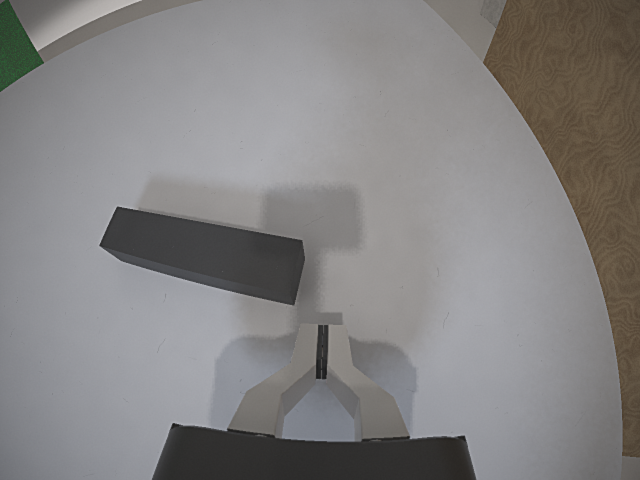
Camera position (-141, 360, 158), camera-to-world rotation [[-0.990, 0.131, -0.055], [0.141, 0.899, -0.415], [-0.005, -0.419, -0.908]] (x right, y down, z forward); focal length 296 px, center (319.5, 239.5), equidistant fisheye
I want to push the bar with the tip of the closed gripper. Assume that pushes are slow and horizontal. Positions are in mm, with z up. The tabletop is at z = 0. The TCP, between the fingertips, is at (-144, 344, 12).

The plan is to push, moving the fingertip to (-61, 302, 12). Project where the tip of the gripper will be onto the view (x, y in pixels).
(166, 274)

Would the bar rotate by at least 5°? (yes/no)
no

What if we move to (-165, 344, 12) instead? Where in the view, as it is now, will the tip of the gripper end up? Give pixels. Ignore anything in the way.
(365, 328)

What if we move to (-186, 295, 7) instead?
(383, 239)

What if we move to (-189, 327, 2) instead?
(398, 292)
